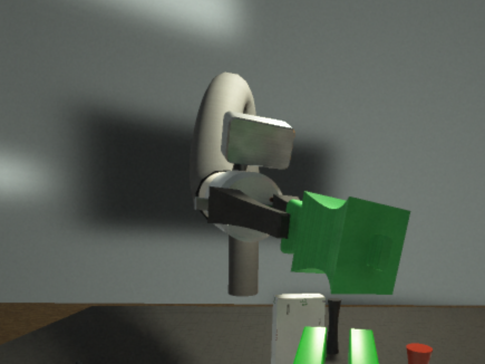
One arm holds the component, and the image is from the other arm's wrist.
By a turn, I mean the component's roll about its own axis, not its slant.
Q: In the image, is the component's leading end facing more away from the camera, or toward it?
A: Toward
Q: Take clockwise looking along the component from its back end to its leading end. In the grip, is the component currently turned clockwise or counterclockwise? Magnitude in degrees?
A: 4.5° counterclockwise
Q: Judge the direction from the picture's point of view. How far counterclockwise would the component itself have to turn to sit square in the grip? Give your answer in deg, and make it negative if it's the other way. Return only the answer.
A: 4.5
